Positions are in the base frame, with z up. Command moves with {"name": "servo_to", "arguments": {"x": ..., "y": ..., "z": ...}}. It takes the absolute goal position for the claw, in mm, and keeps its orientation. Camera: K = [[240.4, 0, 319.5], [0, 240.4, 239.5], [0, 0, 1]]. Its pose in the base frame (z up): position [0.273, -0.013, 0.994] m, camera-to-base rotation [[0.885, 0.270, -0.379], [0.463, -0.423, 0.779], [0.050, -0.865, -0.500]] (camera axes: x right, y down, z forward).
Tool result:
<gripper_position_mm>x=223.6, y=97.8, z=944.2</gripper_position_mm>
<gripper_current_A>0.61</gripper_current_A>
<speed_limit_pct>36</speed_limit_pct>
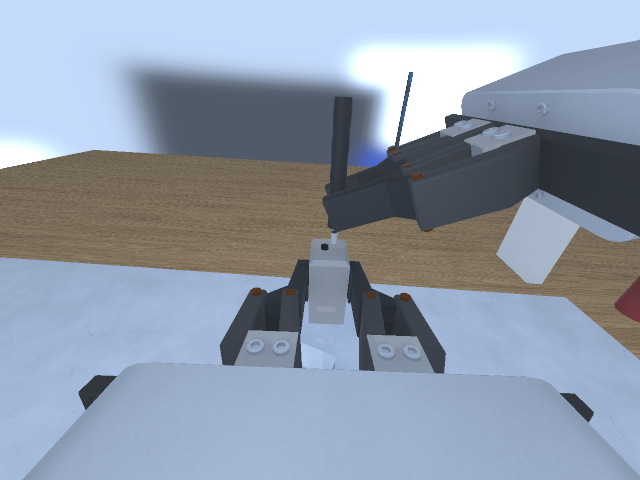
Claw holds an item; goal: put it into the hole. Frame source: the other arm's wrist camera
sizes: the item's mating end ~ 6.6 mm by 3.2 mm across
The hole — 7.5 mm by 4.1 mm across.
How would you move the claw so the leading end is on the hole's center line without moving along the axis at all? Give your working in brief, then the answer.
Now at x=223.6, y=97.8, z=944.2
Move by x=-5.5, y=-0.8, z=-0.1
x: 223.6 - 5.5 = 218.1
y: 97.8 - 0.8 = 97.0
z: 944.2 - 0.1 = 944.1
Final answer: {"name": "servo_to", "arguments": {"x": 218.1, "y": 97.0, "z": 944.1}}
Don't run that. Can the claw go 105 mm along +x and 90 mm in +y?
{"name": "servo_to", "arguments": {"x": 328.6, "y": 187.8, "z": 944.2}}
